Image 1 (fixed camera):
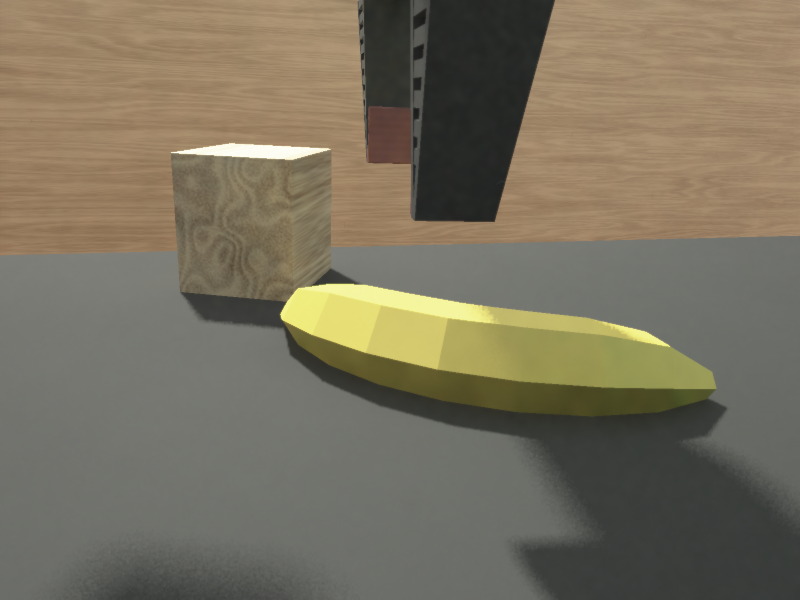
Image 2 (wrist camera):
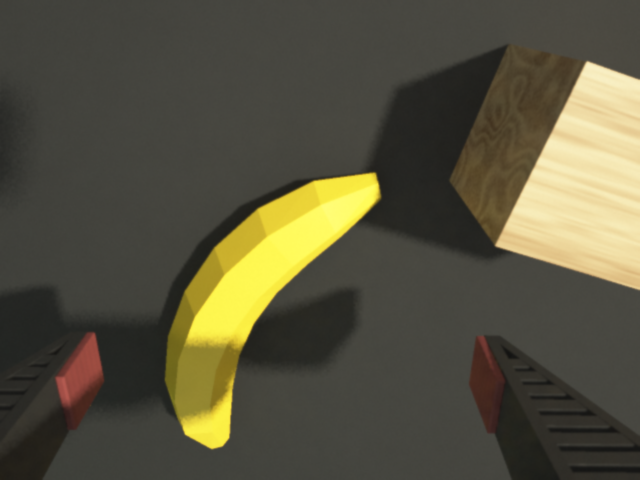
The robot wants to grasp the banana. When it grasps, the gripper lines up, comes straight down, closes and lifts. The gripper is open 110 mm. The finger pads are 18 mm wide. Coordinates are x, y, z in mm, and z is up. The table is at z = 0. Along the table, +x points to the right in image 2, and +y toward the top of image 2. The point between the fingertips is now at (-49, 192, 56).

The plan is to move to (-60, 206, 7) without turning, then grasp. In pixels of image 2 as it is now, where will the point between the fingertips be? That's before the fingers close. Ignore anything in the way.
(263, 245)

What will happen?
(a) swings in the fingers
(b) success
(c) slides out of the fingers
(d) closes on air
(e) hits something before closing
b

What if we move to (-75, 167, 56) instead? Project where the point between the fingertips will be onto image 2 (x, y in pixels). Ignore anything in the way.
(206, 422)

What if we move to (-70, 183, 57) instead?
(218, 382)

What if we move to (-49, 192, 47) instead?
(287, 340)
